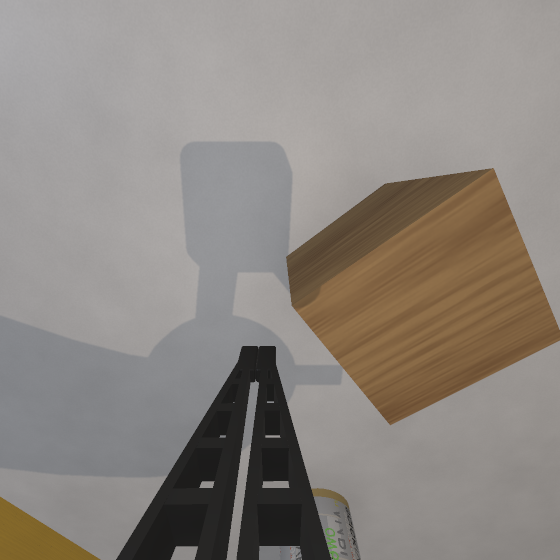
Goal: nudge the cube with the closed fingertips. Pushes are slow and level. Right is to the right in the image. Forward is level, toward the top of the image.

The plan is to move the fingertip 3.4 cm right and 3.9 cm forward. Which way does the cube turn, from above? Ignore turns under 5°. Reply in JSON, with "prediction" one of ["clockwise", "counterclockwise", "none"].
{"prediction": "clockwise"}
